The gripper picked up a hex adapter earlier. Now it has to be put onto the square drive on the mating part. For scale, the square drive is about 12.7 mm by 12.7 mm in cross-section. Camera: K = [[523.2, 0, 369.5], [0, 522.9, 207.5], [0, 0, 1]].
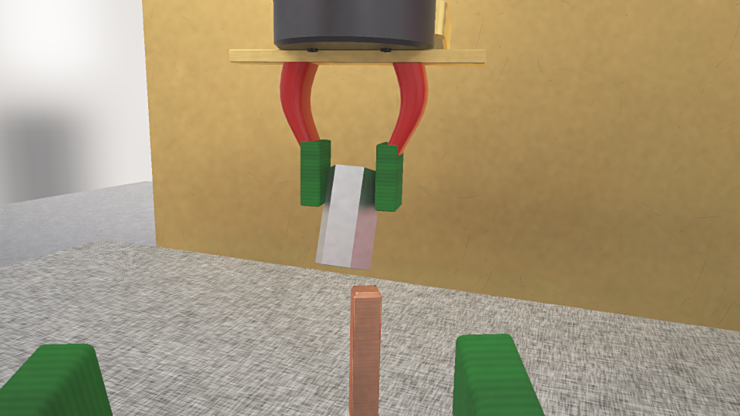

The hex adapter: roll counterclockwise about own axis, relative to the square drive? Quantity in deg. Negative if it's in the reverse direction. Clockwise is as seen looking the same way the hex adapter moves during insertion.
-22
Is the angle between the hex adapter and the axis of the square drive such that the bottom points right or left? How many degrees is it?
left, 7°
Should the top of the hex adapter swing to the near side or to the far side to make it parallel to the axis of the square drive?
near side
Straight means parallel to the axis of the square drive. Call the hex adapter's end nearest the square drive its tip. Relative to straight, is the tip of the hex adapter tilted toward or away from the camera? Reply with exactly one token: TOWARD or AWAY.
TOWARD
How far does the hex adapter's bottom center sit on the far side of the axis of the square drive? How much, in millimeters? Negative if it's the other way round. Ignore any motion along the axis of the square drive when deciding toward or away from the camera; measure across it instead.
19.7
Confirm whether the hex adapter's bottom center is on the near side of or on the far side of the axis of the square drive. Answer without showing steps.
far side
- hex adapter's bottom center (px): [342, 266]
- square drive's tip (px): [366, 288]
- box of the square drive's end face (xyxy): [353, 284, 379, 293]
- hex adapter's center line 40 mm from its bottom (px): [353, 185]
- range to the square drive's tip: 24.0 cm
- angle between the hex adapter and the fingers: 18°
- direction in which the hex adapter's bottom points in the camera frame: [-0.14, 0.99, -0.09]
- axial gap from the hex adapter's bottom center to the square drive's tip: 4.0 mm
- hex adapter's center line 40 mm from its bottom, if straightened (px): [343, 185]
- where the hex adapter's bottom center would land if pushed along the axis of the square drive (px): [342, 274]
